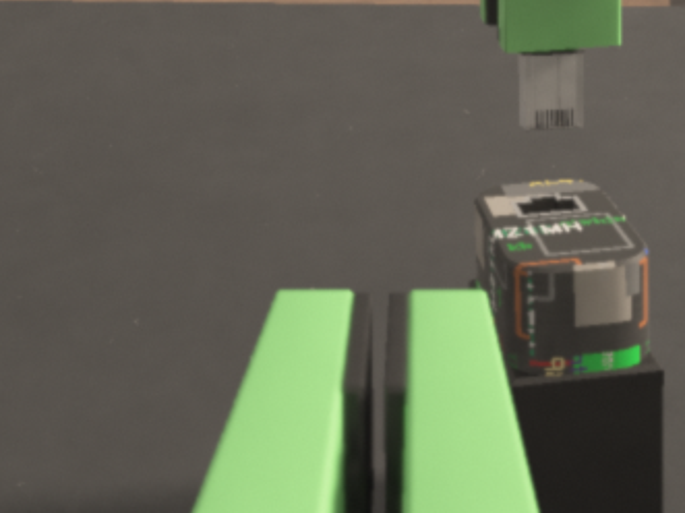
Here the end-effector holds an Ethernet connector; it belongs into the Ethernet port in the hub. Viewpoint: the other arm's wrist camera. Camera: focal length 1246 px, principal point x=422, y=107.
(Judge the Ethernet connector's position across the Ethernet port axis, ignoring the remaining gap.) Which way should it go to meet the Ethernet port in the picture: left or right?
Left

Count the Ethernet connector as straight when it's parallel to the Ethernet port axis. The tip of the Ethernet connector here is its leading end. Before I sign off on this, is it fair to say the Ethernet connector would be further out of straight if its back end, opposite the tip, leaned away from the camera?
Yes

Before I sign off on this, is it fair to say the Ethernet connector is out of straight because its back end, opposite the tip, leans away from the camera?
Yes
